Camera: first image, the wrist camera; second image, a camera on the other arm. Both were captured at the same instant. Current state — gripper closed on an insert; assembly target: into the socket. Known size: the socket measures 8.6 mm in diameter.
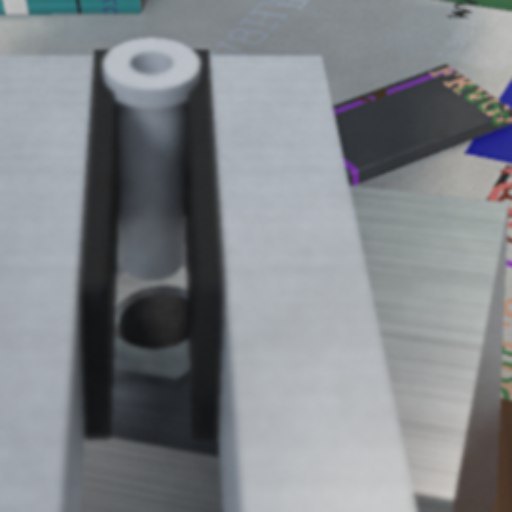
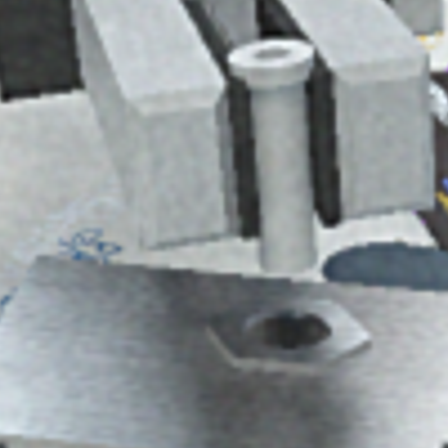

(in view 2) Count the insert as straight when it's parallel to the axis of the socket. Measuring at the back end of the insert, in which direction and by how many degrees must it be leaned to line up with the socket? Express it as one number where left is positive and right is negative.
-7°
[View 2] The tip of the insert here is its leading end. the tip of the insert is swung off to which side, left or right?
right
